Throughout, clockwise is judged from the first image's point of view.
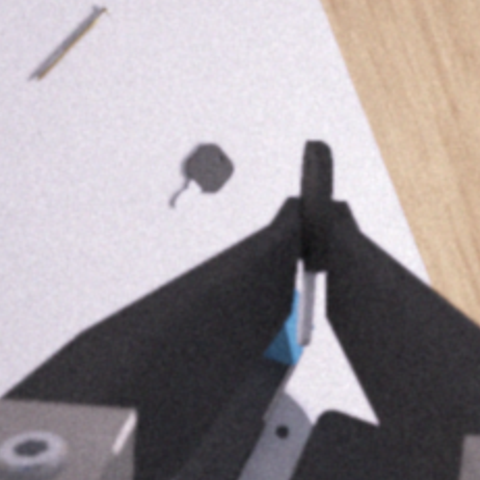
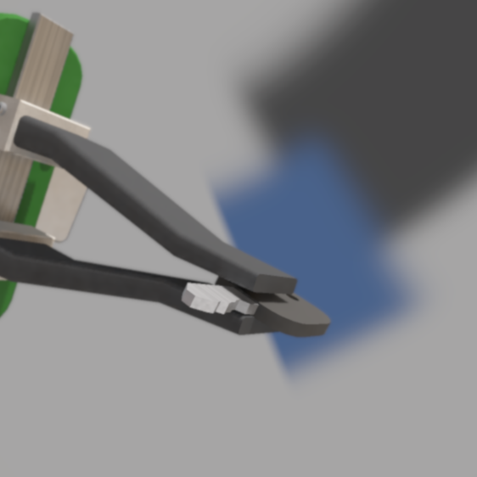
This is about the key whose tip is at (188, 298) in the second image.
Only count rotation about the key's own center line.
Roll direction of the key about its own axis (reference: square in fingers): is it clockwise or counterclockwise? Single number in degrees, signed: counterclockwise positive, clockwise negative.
9
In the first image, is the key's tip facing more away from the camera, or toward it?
Away
